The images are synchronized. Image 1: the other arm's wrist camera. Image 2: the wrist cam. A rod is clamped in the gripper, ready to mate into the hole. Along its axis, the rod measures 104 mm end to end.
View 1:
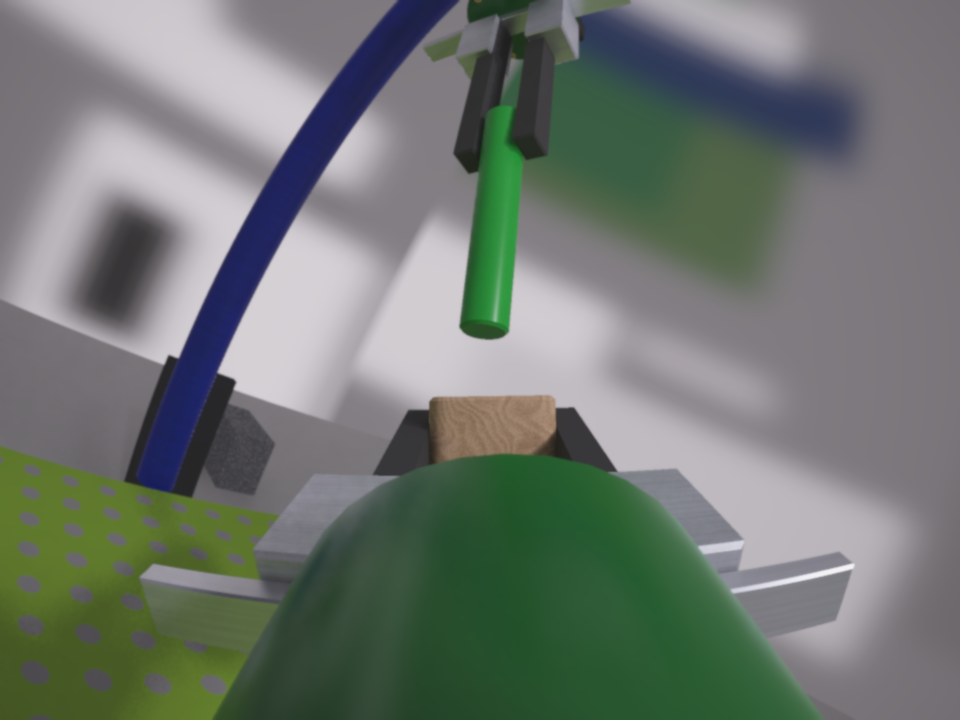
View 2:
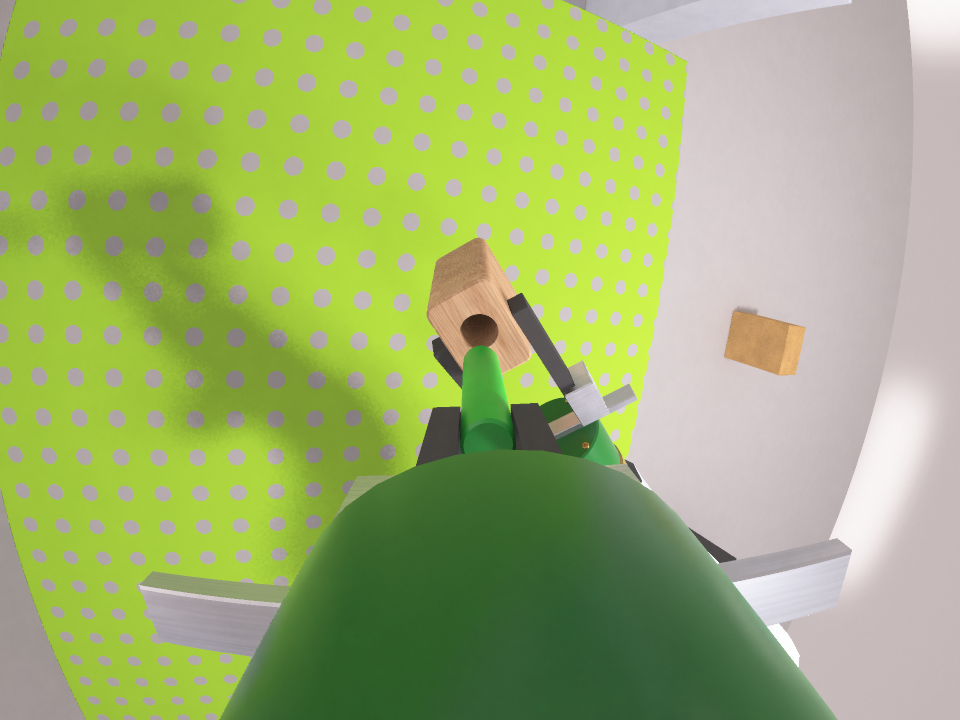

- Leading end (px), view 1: (483, 332)
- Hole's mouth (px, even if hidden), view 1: (492, 398)
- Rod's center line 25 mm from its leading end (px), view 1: (490, 270)
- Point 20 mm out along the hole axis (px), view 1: (491, 343)
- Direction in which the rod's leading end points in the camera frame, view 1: [-0.10, 0.95, -0.30]
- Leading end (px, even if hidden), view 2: (480, 362)
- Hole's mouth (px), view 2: (479, 331)
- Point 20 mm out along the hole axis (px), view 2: (480, 348)
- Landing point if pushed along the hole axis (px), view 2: (479, 342)
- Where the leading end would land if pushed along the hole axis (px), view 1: (484, 398)
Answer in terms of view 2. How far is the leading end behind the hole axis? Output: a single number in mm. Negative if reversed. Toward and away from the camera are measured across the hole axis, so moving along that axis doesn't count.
6
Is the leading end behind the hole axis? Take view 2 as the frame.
Yes
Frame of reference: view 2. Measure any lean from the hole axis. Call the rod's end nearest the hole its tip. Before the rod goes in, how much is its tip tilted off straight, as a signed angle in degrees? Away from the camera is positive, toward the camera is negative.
+13°
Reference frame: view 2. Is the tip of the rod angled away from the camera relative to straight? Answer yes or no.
yes
